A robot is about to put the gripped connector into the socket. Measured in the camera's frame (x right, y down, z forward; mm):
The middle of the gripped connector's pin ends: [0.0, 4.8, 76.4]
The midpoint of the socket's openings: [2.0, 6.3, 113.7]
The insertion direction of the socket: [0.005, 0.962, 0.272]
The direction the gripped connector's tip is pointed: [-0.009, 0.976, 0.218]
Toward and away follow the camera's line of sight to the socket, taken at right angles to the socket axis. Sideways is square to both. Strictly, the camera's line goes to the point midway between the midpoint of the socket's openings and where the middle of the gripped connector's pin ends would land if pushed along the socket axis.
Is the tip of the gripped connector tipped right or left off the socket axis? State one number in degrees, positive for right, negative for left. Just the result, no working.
-1
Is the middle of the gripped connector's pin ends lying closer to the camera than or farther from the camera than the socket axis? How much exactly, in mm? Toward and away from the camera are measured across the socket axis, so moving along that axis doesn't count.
35.6 mm closer
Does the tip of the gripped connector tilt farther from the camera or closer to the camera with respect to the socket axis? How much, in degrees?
3° closer
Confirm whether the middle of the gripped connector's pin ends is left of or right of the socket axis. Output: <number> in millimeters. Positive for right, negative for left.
-1.6
